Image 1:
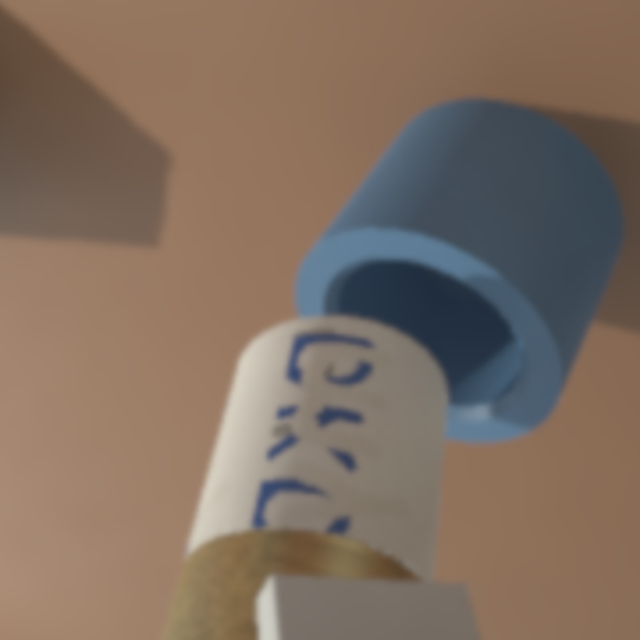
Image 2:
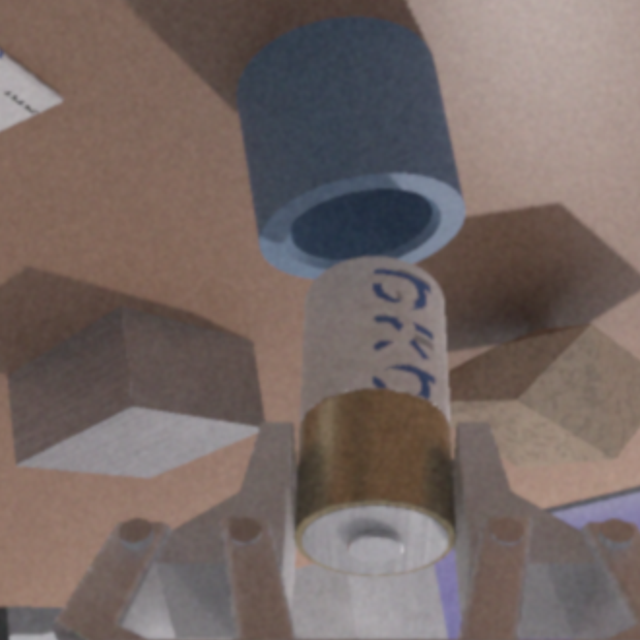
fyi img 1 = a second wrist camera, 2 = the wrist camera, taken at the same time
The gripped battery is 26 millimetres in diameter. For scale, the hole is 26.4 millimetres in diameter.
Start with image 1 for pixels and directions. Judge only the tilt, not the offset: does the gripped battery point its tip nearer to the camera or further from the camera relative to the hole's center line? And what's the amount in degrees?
further, 11 degrees
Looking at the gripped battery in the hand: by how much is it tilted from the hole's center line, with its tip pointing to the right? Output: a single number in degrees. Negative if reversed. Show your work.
Tip at [341, 389]
20 mm back along its center line: [318, 524]
If it were straight, that would be at [257, 514]
The difference has a component of 56.1 px to the right
At about 9.01 px/mm, that's 56.1 / 9.01 = 6.2 mm
Its tail end leans asin(6.2 / 20) = 18° that way, so its tip points to the left
So: -18
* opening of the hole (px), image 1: [422, 344]
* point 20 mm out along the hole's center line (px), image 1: [351, 460]
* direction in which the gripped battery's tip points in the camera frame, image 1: [0.19, -0.61, 0.77]
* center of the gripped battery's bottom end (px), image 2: [374, 305]
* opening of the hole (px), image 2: [362, 232]
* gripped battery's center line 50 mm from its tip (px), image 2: [375, 542]
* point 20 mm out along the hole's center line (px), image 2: [381, 333]
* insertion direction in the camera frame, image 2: [-0.17, -0.97, 0.19]
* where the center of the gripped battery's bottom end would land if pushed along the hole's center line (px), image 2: [363, 246]
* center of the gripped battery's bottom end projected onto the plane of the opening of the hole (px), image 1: [384, 323]
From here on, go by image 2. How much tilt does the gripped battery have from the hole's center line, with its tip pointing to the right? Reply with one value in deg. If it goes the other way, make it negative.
8
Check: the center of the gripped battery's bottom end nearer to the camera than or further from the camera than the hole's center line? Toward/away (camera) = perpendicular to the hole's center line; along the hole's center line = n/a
further
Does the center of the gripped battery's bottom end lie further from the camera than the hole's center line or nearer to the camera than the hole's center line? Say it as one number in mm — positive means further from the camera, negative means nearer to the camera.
5.7
